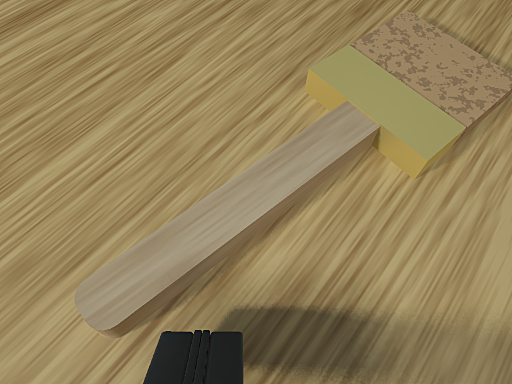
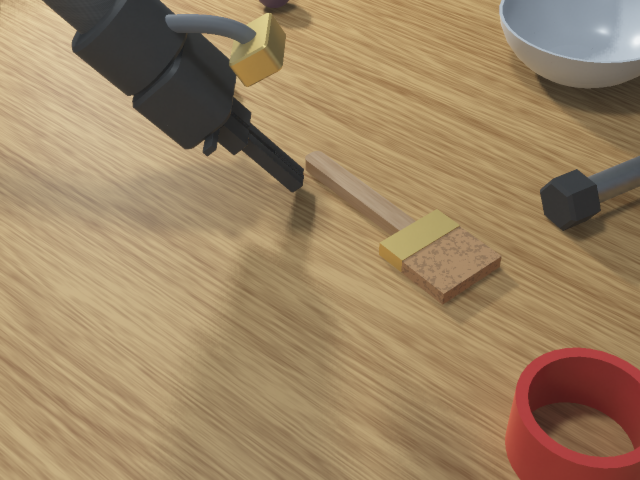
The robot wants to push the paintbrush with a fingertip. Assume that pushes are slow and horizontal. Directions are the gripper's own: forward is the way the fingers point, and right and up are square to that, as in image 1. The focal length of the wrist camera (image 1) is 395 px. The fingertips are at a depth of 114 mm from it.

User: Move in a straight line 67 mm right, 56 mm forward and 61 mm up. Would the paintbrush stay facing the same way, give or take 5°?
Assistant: Yes.
